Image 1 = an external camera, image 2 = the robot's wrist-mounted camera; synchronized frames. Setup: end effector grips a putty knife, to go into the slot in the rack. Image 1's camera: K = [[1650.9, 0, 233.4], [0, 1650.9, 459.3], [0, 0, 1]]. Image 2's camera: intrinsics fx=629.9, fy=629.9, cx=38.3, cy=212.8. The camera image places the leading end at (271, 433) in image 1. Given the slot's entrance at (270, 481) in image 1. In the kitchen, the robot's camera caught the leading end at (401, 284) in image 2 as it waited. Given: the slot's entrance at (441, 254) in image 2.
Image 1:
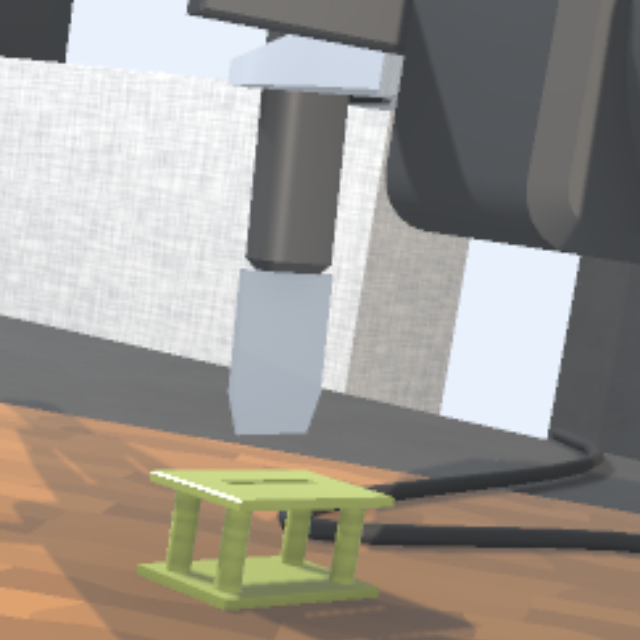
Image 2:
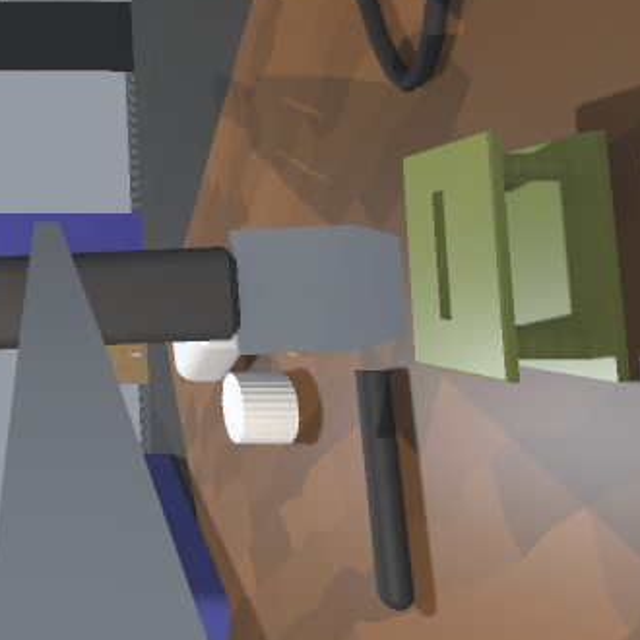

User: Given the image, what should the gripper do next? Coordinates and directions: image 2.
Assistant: Swing the putty knife's tail end 2° toward the top of the picture, pivoting on its leading end. Move the putty knife 5.6 mm toward the top of the picture and 3.9 mm away from the viewer. Then guide it straight in.
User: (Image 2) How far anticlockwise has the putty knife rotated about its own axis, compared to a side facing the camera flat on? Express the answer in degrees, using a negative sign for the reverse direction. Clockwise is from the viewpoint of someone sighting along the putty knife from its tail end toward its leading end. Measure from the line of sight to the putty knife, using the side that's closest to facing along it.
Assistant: -4
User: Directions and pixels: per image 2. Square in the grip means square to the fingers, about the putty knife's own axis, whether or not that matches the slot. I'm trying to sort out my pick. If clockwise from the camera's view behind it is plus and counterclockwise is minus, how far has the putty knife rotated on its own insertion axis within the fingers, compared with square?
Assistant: -23°
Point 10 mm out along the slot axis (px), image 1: (278, 431)
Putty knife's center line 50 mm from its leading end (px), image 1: (298, 168)
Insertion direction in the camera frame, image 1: [-0.15, 0.98, 0.15]
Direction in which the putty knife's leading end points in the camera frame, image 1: [-0.10, 0.98, 0.16]
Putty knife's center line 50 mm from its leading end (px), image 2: (129, 296)
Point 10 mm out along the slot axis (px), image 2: (389, 254)
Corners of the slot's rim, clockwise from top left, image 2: (431, 192), (442, 190), (451, 320), (440, 319)
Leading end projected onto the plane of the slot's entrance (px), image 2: (457, 284)
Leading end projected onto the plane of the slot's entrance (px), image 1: (263, 486)
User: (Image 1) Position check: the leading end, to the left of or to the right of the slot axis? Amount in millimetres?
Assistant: Left, 1.2 mm
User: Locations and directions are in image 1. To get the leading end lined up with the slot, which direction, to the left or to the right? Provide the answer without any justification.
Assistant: Right
